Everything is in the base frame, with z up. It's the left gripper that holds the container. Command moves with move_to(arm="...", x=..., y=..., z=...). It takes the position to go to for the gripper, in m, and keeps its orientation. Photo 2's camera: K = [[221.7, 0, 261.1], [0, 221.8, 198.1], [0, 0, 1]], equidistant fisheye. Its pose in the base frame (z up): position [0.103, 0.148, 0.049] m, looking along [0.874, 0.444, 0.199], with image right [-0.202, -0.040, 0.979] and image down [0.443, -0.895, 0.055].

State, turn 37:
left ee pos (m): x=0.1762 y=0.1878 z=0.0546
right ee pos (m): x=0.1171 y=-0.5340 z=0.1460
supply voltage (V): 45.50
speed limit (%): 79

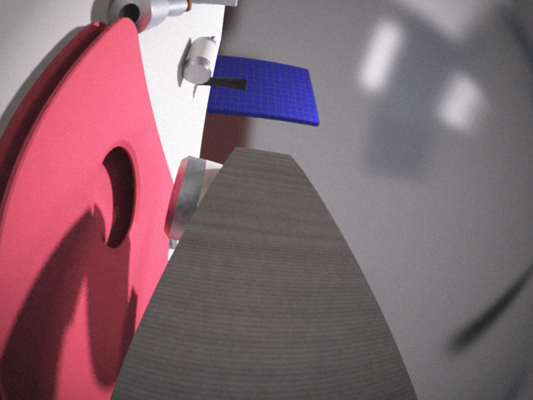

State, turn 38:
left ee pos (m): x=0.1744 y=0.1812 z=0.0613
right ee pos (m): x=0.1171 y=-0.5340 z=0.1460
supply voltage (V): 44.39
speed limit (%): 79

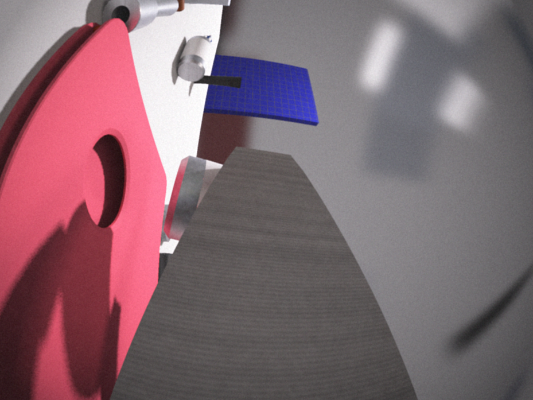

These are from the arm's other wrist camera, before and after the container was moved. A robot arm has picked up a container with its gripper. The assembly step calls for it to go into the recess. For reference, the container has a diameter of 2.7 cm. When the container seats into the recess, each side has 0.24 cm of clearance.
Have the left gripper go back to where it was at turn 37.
move_to(arm="left", x=0.1762, y=0.1878, z=0.0546)
